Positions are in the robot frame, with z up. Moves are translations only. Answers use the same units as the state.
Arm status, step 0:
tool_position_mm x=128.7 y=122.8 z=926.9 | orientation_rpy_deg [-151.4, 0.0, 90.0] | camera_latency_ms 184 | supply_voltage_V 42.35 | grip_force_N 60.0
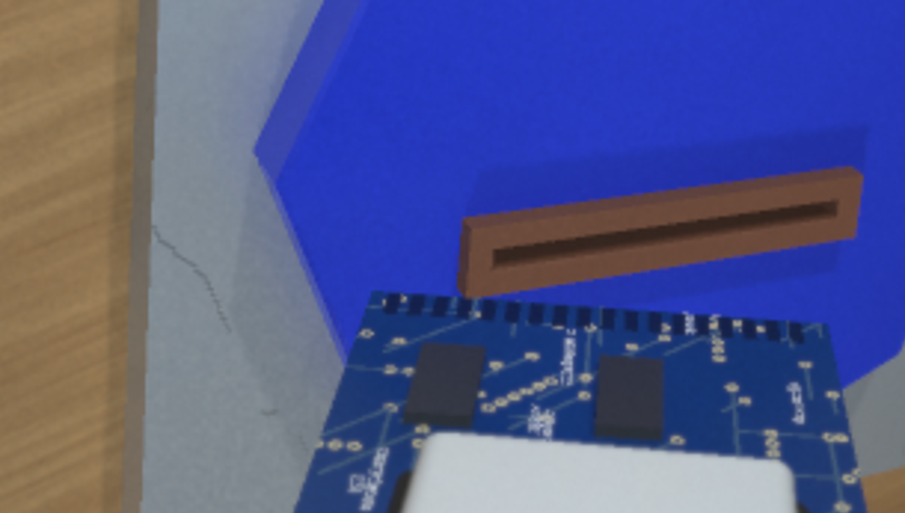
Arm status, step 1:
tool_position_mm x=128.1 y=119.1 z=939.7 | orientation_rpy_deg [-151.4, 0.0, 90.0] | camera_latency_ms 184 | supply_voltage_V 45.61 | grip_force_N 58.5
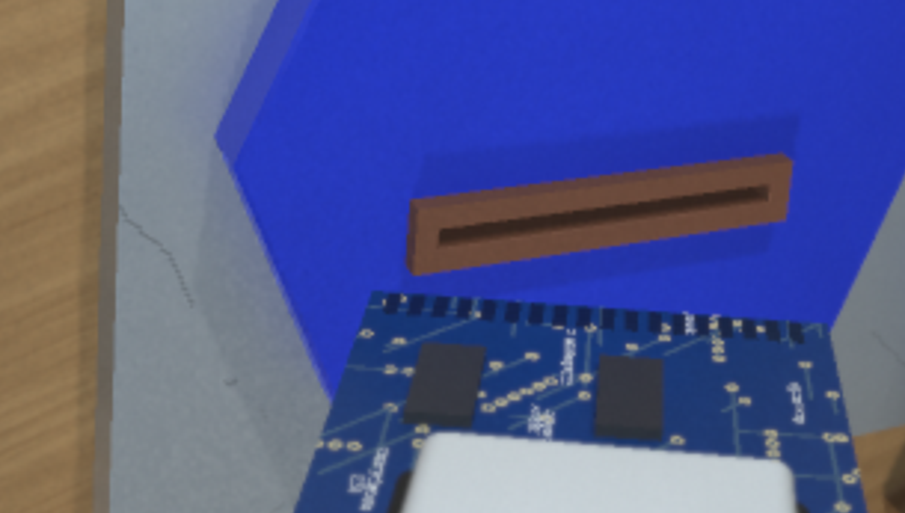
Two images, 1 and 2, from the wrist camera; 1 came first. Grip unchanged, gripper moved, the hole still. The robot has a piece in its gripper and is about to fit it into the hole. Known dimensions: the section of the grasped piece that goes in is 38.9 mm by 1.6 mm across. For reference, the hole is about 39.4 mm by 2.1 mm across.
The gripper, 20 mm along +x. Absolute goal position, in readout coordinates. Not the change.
x=148.1 y=119.1 z=939.7
